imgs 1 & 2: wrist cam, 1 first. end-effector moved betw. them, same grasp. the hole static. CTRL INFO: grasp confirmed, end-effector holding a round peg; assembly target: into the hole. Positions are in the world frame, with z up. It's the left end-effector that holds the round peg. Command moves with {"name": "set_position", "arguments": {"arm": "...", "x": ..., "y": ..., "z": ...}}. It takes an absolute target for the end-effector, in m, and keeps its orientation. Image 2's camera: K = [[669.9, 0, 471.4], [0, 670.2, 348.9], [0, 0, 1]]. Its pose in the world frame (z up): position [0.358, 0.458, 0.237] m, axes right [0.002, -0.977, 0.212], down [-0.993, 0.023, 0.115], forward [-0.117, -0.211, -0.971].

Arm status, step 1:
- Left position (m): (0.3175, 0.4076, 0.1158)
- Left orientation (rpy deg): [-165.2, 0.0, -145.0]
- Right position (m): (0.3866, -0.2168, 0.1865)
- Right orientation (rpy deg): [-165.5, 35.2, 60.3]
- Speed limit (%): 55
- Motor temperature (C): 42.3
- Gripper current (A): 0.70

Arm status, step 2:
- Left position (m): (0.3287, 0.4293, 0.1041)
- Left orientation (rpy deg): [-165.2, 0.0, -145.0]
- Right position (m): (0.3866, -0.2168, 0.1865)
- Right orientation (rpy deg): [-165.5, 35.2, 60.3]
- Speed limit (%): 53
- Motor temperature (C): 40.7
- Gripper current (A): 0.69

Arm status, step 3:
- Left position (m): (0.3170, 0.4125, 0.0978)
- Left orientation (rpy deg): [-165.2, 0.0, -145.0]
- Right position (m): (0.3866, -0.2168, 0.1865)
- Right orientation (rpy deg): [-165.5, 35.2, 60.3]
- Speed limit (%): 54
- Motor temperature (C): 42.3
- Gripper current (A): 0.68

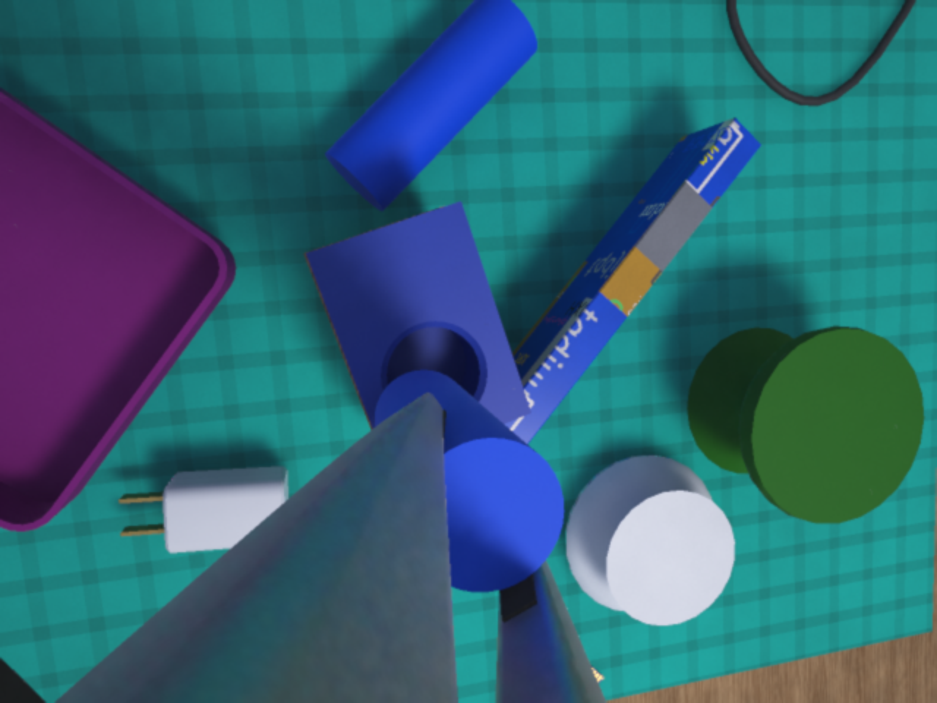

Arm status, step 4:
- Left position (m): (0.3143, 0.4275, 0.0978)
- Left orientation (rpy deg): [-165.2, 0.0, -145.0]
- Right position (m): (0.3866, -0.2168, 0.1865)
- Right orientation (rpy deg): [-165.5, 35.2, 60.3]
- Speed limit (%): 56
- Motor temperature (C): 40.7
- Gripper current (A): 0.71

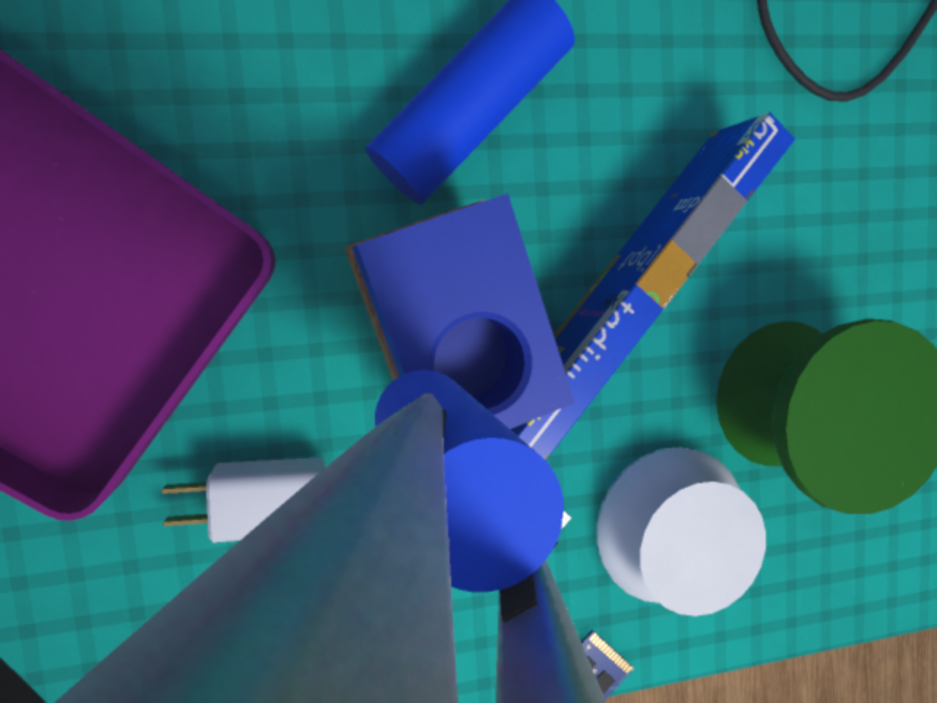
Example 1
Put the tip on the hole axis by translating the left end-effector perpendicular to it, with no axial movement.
{"name": "set_position", "arguments": {"arm": "left", "x": 0.3296, "y": 0.4080, "z": 0.0978}}

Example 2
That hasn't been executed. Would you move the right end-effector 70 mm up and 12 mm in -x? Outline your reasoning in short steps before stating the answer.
Now at (0.3866, -0.2168, 0.1865)
Move by (-0.0120, 0.0000, 0.0700)
x: 0.3866 - 0.0120 = 0.3746
y: -0.2168 + 0.0000 = -0.2168
z: 0.1865 + 0.0700 = 0.2565
Answer: {"name": "set_position", "arguments": {"arm": "right", "x": 0.3746, "y": -0.2168, "z": 0.2565}}
